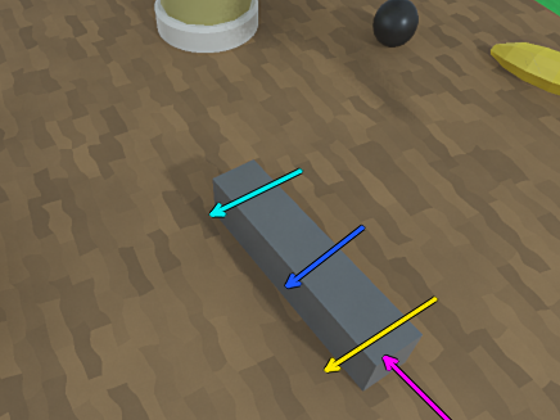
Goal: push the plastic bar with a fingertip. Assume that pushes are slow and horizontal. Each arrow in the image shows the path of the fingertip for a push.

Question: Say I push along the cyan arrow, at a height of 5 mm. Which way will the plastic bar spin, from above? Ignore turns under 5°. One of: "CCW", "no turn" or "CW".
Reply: CCW
